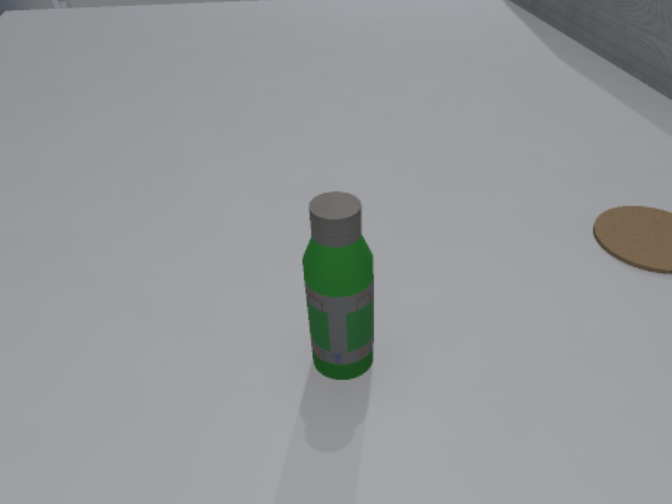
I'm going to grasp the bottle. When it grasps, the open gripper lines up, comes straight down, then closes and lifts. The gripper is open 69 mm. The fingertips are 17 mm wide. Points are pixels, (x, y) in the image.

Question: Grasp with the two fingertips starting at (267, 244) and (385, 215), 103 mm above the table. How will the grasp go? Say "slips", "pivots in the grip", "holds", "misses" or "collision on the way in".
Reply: holds
